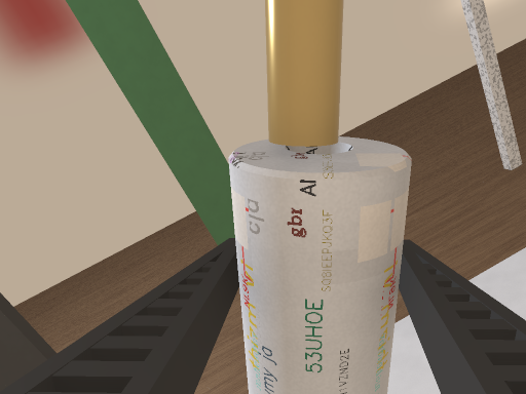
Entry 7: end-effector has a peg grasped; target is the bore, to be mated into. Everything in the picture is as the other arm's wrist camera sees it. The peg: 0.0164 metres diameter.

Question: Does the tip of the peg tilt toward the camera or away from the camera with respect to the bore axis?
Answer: Toward

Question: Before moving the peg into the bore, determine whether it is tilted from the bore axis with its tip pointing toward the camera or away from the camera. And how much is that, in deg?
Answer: Toward, 2°

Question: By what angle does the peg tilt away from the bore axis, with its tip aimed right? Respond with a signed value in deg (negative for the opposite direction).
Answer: -1

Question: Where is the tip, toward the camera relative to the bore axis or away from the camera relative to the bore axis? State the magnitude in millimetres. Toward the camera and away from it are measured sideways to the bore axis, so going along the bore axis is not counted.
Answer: Toward, 4.8 mm

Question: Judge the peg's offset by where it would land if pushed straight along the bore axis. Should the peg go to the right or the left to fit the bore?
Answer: It should go to the right.

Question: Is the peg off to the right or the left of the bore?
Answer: It's off to the left.

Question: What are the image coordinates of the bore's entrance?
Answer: (319, 146)

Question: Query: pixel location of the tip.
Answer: (303, 140)

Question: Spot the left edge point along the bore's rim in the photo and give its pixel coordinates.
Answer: (285, 146)

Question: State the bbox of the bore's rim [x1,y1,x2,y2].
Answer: [285, 140, 353, 154]

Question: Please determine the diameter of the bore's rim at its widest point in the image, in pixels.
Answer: 68 px

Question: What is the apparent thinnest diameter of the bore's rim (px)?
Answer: 14 px

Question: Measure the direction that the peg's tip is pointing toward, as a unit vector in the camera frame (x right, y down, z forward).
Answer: [-0.02, 0.92, 0.38]

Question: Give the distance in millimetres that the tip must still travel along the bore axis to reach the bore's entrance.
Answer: 2.4 mm

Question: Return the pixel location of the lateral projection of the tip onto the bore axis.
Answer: (319, 137)

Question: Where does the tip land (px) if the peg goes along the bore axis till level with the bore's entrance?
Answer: (303, 150)
